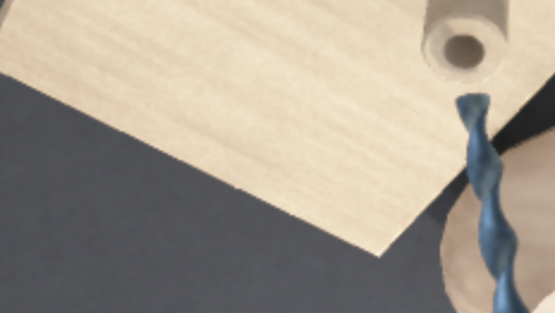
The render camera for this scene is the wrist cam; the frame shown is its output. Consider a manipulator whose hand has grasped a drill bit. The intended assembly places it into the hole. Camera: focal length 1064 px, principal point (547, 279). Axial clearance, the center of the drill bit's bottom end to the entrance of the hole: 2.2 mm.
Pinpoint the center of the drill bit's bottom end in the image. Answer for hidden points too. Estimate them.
(472, 98)
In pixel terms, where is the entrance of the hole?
(464, 51)
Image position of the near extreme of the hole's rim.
(465, 34)
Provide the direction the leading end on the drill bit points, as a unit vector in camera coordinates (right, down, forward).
[-0.17, -0.81, 0.56]
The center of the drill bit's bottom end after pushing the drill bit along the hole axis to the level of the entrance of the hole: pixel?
(473, 85)
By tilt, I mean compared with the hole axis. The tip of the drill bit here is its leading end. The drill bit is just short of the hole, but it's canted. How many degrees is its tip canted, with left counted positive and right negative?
+11°
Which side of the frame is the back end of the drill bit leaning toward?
Right
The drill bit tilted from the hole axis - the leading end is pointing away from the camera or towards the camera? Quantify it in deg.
7° towards
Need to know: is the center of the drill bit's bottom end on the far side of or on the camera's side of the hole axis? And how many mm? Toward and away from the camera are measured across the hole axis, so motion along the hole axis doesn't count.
4.1 mm to the far side
